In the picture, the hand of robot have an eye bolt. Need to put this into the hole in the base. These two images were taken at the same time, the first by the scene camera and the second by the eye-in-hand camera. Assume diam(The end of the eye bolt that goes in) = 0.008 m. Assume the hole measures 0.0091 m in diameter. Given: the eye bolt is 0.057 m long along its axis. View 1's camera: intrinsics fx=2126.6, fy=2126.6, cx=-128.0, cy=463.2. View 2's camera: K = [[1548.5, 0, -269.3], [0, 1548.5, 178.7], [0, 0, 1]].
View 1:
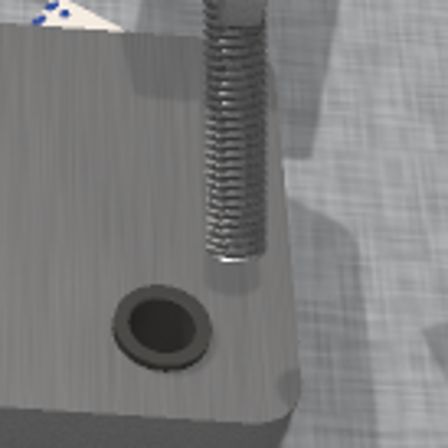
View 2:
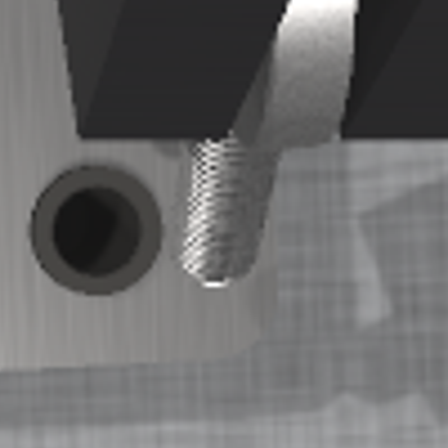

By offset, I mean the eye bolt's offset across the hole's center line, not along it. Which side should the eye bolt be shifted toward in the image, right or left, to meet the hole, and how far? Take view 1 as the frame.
Left, 6 mm
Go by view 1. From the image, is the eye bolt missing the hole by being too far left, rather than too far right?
No
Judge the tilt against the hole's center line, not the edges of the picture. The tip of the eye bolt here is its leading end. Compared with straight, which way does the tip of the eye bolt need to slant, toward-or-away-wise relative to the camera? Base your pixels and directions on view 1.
Away from the camera
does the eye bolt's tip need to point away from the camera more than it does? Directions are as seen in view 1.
yes
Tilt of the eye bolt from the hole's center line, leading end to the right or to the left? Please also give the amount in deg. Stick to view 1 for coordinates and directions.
17° right
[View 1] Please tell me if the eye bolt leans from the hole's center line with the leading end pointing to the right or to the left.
Right
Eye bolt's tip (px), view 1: [236, 253]
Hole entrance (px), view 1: [163, 324]
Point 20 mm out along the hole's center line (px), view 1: [191, 233]
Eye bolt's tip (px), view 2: [212, 249]
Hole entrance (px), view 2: [97, 231]
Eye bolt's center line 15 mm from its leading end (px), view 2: [227, 166]
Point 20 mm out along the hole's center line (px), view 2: [150, 243]
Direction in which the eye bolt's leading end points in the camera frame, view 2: [0.18, 0.51, 0.84]
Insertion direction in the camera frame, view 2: [0.00, -0.02, 1.00]
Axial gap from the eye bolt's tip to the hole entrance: 18 mm
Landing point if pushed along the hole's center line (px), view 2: [158, 238]
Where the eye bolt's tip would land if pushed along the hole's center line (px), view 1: [208, 333]
